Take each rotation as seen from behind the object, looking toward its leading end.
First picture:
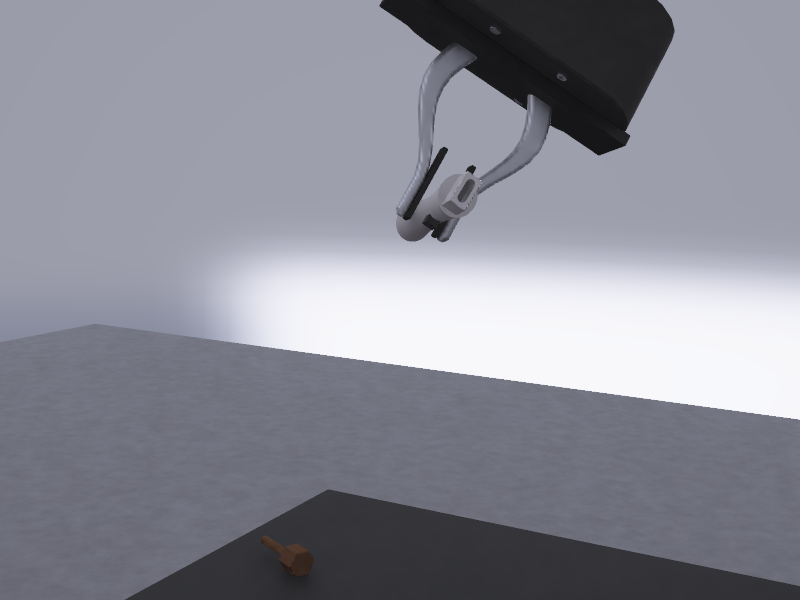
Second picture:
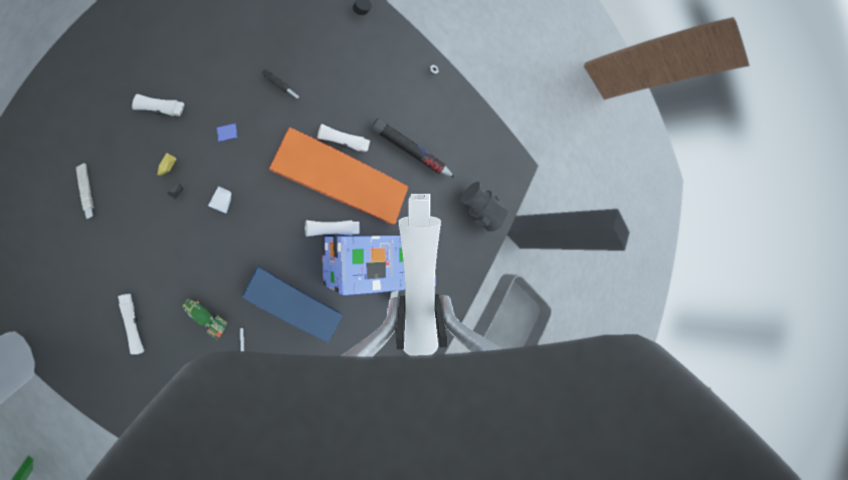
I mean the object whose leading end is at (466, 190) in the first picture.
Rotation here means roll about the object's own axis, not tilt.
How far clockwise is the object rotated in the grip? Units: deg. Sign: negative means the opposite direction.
-4
